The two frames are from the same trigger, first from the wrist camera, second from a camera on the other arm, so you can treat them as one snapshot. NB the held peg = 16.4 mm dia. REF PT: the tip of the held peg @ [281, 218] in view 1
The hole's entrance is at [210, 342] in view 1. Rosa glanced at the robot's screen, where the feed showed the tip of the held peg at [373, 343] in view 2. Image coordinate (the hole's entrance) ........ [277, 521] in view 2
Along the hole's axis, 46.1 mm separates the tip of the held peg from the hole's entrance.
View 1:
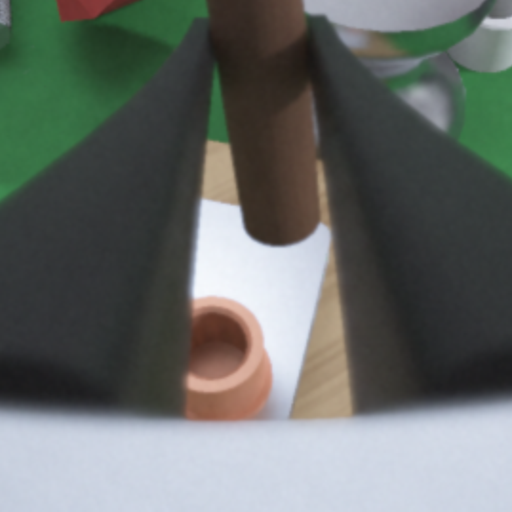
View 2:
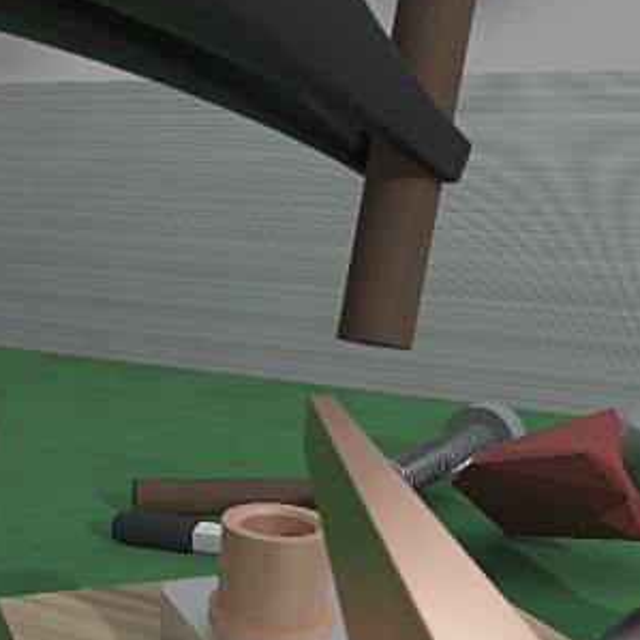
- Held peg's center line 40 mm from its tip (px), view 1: [262, 57]
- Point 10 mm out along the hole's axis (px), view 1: [207, 326]
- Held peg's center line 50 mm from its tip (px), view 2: [414, 117]
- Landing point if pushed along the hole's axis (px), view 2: [354, 539]
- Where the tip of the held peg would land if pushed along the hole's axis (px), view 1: [280, 313]
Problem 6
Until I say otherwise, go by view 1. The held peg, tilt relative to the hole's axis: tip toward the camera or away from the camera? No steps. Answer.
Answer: Toward
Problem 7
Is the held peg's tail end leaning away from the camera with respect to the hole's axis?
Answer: Yes
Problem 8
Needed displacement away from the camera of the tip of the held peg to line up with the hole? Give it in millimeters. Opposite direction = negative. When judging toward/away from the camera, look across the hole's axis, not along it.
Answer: -6.6
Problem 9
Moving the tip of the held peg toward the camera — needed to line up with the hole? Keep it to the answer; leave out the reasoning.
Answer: Yes
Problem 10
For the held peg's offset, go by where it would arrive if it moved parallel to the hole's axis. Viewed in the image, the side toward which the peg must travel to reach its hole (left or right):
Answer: Left
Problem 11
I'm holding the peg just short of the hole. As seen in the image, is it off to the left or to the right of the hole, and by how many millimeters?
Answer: To the right, 18.3 mm
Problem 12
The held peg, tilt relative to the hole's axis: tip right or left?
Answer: Right
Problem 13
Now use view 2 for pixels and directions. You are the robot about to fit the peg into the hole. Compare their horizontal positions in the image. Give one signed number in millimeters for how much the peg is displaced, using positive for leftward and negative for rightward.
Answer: -18.2 mm
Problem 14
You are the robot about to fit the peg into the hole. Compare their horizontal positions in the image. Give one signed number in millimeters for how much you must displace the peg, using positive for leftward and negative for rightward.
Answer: +18.2 mm
